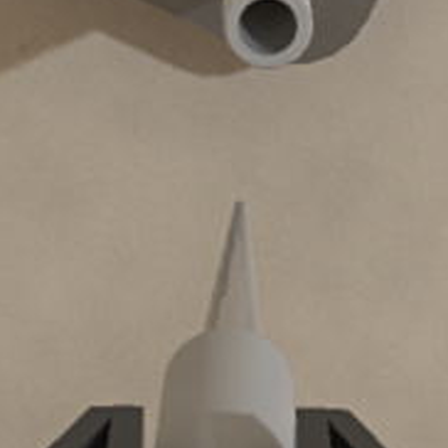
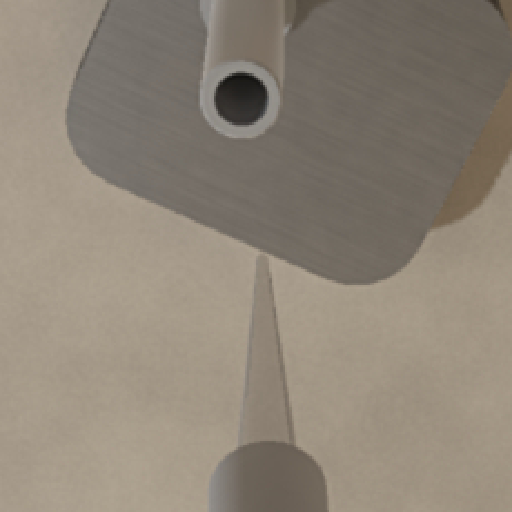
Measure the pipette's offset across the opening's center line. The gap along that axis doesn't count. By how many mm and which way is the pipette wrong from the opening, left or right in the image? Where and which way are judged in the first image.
3.8 mm left
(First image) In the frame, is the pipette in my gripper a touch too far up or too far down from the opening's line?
down
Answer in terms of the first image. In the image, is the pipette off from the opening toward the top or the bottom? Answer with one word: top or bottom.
bottom
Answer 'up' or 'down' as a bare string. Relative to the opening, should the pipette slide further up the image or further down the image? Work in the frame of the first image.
up
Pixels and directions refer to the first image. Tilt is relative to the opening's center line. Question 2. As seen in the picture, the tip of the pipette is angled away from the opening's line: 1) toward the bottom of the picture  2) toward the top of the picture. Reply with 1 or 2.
1
